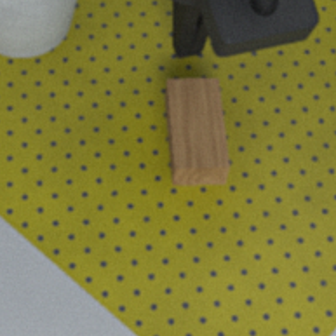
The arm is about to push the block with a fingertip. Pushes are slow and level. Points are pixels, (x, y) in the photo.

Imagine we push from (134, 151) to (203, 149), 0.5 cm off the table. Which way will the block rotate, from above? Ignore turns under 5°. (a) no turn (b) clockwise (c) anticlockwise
c

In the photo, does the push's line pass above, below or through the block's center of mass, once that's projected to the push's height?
Below it

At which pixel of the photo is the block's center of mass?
(195, 130)
